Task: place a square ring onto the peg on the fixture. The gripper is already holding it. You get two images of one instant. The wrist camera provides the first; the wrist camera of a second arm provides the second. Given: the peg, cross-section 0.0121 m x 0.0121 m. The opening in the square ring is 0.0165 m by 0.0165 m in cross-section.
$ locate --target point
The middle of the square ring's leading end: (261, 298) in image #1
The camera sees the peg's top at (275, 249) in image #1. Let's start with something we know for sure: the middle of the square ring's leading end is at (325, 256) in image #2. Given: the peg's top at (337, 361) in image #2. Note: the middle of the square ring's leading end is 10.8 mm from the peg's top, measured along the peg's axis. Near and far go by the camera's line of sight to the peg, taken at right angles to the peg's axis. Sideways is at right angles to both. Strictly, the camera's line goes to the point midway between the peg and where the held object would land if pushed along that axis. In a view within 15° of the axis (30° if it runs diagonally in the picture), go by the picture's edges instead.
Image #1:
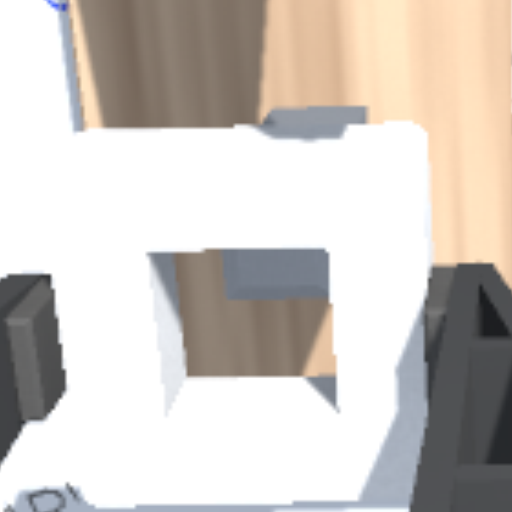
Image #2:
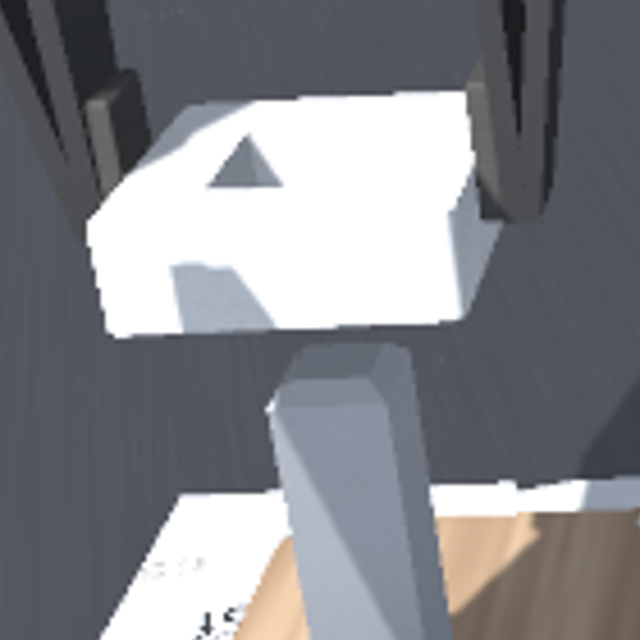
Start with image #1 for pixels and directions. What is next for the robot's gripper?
Move the square ring 1.7 mm to the near side. Then push it straight on.
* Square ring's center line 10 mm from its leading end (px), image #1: (246, 331)
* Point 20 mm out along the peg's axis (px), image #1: (246, 308)
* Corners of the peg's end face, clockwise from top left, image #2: (307, 345), (384, 341), (368, 377), (288, 380)
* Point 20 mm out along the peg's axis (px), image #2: (306, 179)
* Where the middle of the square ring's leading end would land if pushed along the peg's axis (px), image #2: (341, 352)
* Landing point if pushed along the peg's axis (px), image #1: (276, 267)

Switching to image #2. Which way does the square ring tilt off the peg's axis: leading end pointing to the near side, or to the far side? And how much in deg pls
0°
